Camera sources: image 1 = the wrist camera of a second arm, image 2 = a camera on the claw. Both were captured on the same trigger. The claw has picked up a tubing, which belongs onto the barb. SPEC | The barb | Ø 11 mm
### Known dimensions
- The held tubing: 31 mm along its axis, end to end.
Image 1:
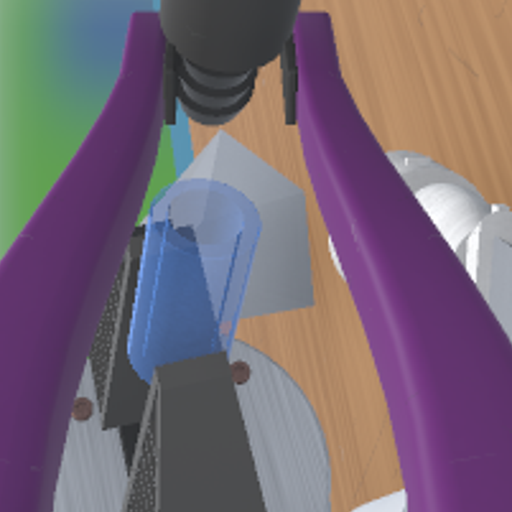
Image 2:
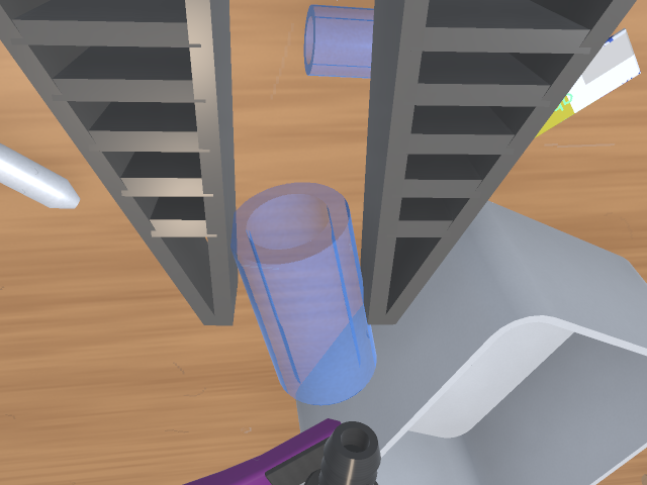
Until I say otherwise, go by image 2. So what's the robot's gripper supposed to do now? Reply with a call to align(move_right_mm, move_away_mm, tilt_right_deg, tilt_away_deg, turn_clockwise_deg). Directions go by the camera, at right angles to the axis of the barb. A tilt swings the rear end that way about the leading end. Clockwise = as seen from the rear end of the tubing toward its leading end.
align(7.3, 1.8, 14, 10, 0)
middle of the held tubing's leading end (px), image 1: x=205, y=216
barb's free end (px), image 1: x=210, y=99
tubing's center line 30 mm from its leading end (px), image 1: x=179, y=346
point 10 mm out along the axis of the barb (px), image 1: x=202, y=137
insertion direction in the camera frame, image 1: [0.12, -0.58, -0.80]
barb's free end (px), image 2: x=355, y=439
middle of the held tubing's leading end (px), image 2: x=326, y=362
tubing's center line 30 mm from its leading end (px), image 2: x=289, y=227
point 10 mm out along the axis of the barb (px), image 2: x=362, y=403
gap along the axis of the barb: 20.0 mm
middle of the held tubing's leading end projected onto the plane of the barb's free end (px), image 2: x=314, y=439
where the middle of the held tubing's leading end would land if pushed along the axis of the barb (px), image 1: x=221, y=146
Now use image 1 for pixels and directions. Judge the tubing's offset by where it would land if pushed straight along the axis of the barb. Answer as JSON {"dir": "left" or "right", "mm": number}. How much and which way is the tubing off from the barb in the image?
{"dir": "right", "mm": 2.9}
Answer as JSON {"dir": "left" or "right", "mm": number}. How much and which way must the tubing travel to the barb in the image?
{"dir": "left", "mm": 2.9}
